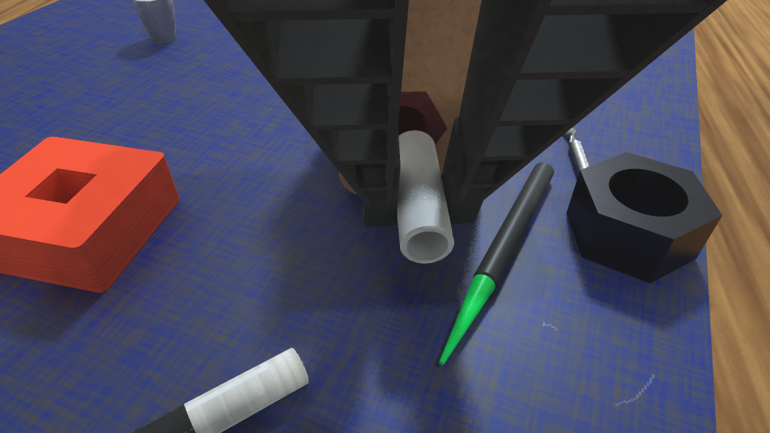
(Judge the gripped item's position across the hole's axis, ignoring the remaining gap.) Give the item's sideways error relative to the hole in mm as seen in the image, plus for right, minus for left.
+3 mm
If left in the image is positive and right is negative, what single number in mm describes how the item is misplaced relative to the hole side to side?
-3 mm
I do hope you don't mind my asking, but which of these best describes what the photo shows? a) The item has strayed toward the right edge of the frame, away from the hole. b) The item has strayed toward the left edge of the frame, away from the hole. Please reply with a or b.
a
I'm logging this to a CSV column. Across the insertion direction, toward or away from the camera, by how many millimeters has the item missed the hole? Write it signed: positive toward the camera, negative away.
-4
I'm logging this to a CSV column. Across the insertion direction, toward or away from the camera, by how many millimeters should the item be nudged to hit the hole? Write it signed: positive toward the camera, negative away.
4
